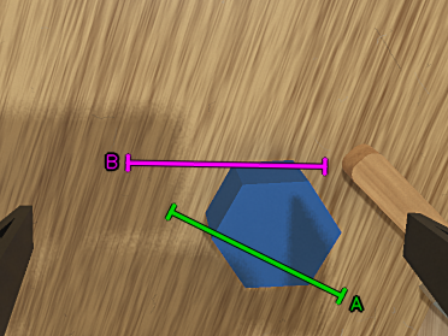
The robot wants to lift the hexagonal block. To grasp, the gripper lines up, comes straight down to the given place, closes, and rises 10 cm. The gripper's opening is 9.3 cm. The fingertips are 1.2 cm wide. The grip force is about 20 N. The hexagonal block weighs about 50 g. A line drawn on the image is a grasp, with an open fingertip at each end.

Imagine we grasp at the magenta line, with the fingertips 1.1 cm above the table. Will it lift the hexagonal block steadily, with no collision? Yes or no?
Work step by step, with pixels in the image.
Open fingertips: (128, 162) and (324, 166)
Way in: clear.
The fingers overlap it by 1.3 cm from their tips.
They only catch its edge, so the first finger pushes it aside.
Answer: No
